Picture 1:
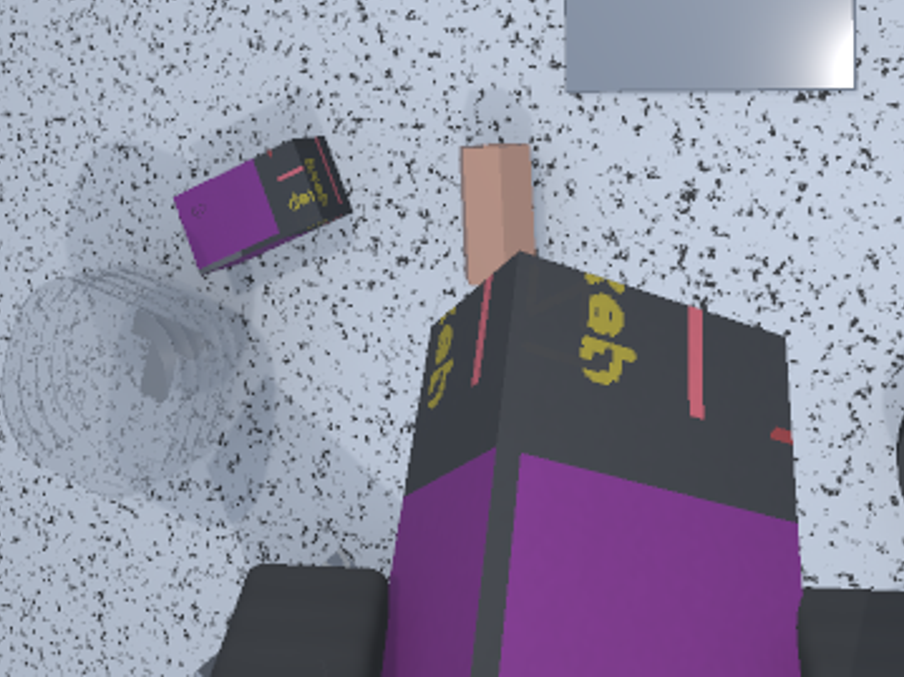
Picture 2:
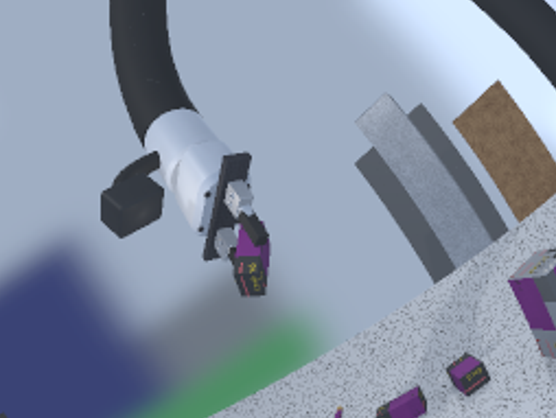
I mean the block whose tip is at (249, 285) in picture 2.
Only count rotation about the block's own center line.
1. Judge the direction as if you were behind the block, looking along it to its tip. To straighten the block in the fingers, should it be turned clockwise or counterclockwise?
Counterclockwise
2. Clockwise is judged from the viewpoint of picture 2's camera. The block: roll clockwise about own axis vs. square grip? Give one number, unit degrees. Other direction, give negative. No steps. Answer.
-26
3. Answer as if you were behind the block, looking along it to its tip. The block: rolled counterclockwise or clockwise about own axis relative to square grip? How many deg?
Clockwise, 26°
